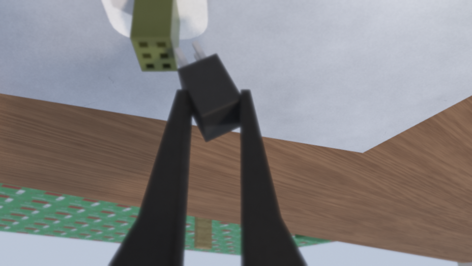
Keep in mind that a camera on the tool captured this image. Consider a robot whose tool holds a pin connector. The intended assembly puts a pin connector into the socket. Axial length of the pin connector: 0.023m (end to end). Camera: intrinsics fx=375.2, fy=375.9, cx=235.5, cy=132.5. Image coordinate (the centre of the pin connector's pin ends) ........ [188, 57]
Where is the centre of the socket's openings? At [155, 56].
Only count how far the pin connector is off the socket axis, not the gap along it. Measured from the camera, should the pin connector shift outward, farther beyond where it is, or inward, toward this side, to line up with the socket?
Outward
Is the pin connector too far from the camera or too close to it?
Too close to the camera, by 4.8 mm.
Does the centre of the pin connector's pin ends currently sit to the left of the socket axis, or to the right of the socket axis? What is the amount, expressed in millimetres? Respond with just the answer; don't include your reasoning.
right, 9.4 mm
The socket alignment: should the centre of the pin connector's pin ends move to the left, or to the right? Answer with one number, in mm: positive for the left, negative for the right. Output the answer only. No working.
9.4
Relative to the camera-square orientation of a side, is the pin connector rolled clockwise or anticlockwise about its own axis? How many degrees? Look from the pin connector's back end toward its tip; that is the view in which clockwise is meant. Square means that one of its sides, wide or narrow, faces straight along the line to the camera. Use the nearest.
clockwise, 11°
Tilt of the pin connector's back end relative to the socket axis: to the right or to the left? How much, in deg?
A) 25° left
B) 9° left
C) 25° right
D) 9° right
C
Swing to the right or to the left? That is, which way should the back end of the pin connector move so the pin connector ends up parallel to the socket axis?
left
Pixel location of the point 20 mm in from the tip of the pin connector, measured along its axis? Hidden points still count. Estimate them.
[218, 113]
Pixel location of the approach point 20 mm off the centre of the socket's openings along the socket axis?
[150, 116]
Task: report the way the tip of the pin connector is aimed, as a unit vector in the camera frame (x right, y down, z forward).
[-0.45, -0.82, 0.36]
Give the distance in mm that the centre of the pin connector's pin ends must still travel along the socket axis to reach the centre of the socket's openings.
2.7 mm
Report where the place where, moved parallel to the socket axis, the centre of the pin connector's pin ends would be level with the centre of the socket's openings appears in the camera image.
[188, 49]
